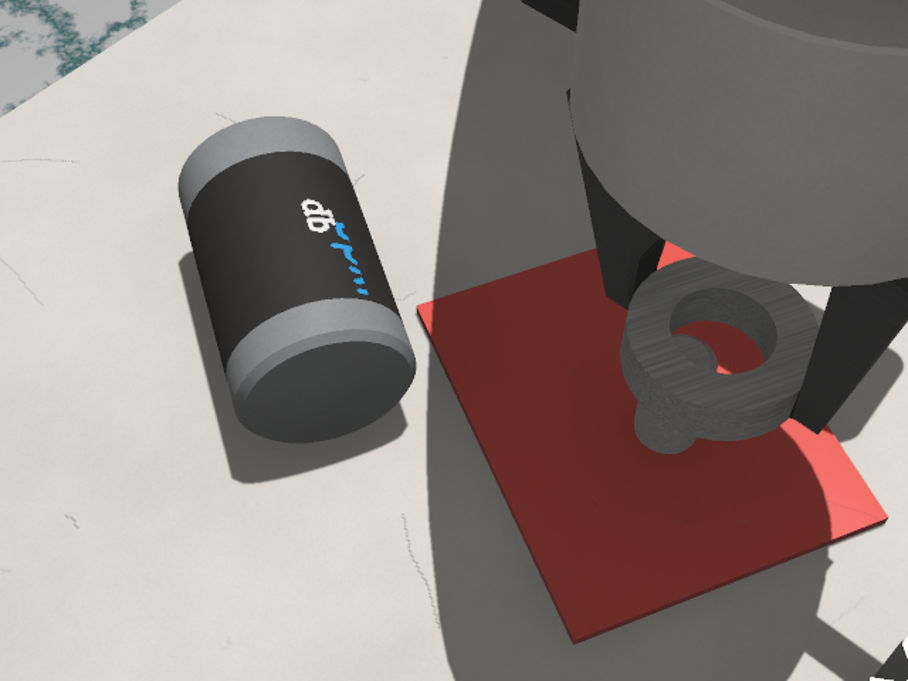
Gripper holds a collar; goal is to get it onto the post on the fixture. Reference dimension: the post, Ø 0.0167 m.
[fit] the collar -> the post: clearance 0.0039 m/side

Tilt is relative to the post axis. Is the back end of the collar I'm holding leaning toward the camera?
No.
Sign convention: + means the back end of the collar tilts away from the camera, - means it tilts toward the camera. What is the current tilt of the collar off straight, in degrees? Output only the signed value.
+2
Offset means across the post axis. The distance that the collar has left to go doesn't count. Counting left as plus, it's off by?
-7 mm
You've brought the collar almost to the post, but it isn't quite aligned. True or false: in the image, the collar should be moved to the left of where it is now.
True
